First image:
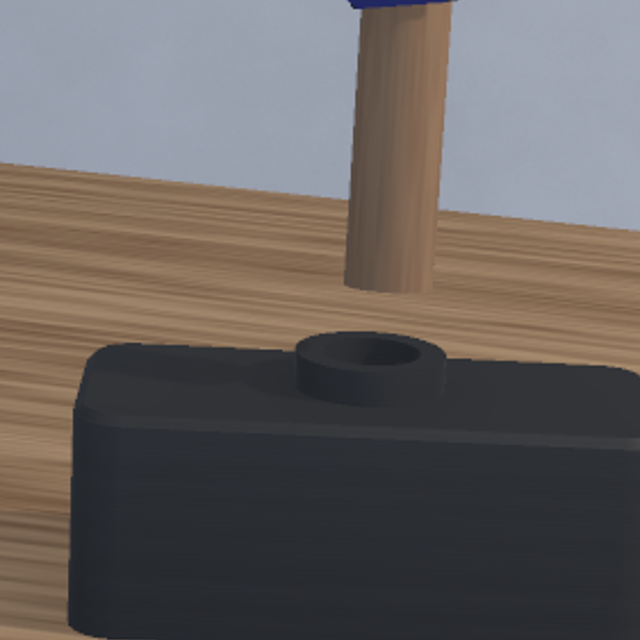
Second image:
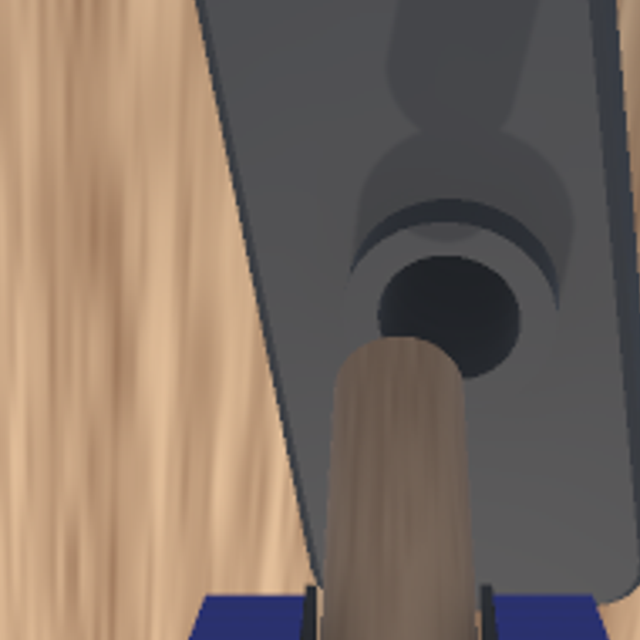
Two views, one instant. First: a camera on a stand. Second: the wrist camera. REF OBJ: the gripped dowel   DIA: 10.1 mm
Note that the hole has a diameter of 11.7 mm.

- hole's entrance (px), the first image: x=371, y=351
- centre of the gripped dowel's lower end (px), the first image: x=388, y=286
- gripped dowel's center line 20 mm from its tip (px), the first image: x=399, y=111
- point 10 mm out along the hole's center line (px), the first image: x=375, y=267
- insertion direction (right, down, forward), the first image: [-0.08, 0.96, 0.28]
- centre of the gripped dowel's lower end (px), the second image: x=398, y=392
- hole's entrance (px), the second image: x=449, y=319
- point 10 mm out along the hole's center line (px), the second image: x=437, y=383
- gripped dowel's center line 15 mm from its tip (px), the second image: x=398, y=503
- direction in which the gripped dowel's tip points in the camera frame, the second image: [0.00, -0.52, 0.85]
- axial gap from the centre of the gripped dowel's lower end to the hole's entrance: 8.7 mm
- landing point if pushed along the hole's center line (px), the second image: x=410, y=336
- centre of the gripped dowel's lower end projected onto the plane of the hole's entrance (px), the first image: x=383, y=360

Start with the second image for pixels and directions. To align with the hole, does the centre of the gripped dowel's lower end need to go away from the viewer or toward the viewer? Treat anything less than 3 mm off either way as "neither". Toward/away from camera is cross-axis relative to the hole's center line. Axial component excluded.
neither

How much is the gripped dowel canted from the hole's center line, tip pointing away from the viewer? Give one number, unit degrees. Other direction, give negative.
1.2

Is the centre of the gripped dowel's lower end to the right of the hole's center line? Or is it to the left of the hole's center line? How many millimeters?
left, 2.8 mm
